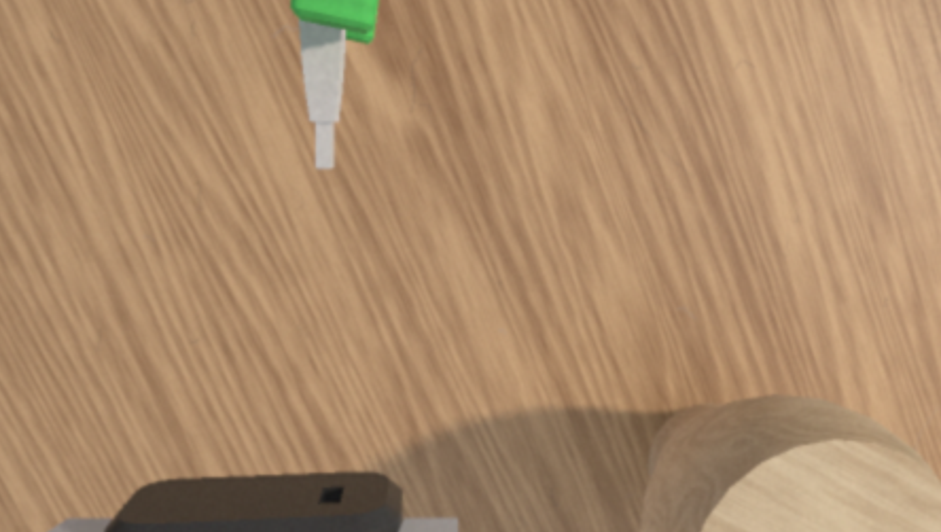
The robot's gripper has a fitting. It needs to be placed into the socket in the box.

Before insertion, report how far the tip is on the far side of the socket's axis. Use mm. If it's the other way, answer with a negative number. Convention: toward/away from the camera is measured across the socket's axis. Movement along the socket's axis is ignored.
+24.0

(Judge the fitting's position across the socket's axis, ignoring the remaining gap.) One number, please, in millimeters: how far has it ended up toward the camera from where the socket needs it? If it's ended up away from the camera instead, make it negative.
-24.0 mm

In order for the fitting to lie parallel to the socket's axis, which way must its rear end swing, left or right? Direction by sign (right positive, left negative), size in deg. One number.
-3

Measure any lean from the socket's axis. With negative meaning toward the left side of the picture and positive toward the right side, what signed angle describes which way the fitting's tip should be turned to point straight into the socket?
+3°

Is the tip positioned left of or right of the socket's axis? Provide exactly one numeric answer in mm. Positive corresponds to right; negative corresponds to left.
+1.4

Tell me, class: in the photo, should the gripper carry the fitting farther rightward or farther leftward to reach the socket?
It should carry it farther leftward.

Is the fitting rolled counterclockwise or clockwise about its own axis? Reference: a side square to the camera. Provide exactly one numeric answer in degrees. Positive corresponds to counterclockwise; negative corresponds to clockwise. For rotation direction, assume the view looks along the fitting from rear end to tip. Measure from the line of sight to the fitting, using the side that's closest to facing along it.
-4

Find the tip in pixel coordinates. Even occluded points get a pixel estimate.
[325, 167]

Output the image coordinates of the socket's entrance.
[331, 494]

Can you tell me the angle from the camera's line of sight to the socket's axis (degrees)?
71°

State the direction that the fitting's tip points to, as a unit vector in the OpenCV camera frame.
[-0.05, 0.96, 0.28]

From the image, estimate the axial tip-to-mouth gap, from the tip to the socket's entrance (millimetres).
26.8 mm

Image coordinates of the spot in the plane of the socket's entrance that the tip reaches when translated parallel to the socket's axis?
[341, 421]
